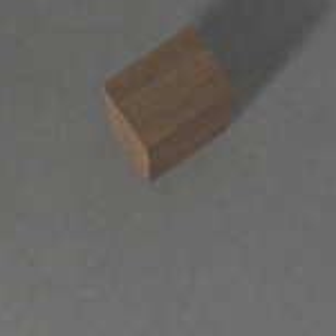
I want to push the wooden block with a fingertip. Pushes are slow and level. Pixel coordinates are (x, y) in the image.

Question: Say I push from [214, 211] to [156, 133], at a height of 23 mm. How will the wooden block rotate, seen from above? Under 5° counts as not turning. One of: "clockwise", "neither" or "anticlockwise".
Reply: clockwise

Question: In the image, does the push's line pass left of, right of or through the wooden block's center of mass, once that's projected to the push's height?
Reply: Left of it

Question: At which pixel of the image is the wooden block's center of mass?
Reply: [168, 109]

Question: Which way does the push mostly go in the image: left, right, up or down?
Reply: up
